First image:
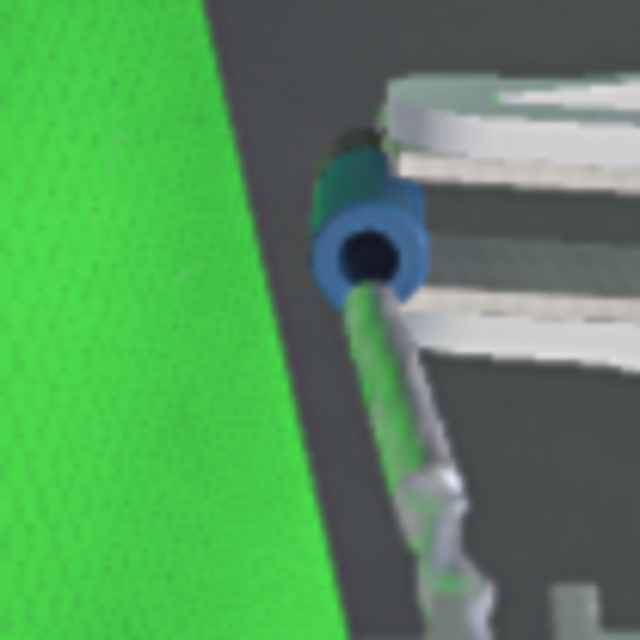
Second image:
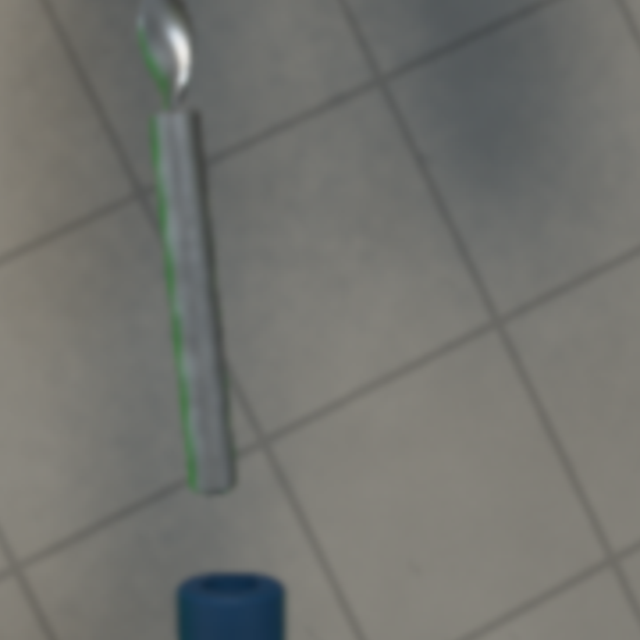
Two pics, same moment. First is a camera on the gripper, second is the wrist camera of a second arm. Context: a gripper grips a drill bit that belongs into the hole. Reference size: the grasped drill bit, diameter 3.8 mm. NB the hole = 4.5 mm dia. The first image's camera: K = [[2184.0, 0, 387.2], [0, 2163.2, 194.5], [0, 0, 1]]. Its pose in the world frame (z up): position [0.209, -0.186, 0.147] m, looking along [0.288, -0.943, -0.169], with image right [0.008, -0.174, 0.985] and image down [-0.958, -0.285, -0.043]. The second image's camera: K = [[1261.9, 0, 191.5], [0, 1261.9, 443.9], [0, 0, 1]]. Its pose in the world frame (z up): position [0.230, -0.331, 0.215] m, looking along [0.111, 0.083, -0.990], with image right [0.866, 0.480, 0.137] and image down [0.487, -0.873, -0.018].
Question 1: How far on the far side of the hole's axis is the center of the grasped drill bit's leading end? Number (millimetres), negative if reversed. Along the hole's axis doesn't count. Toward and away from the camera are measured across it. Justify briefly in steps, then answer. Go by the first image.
The first image: leading end at [370, 305], hole at [368, 260]
The second image: leading end at [214, 488], hole at [230, 583]
Let g be the gap along the axis, d the offset away from the first image's camera, and s the offset to the right in the first image
s ≈ 0.1 mm
In the first image it looks 3.1 mm out along the axis: 0.28 g + 0.96 d = 3.1
In the second image it looks 7.2 mm out along the axis: 0.97 g - 0.02 d - 0.26 s = 7.2
Solving: g = 7.5 mm, d = 1.1 mm
Final answer: +1.1

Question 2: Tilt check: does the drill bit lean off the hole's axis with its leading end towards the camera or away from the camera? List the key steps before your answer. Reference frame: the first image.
If it were straight, the drill bit would be seen about 18° from end-on
It's seen about 23° from end-on
Its back end leans 23 - 18 = 5° away from the camera, so its leading end points towards the camera
Final answer: towards

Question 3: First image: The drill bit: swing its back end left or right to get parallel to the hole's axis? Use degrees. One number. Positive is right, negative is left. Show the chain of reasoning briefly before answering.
Leading end at [370, 305]
30 mm back along its center line: [434, 516]
If it were straight, that would be at [371, 474]
The difference has a component of 63.2 px right
At about 18.65 px/mm, that's 63.2 / 18.65 = 3.4 mm
Its back end leans asin(3.4 / 30) = 7° that way, so its leading end points left
Final answer: -7
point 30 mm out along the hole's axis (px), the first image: [368, 408]
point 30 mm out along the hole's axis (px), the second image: [220, 185]
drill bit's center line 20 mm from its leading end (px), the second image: [186, 223]
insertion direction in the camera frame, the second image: [0.03, 0.99, 0.15]
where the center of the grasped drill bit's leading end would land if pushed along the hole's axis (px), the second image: [217, 584]
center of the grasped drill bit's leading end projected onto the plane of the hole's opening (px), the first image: [370, 273]

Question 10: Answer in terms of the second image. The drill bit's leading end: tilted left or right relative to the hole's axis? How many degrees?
4° right

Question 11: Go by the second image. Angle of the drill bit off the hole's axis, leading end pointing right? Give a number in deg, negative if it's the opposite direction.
+4
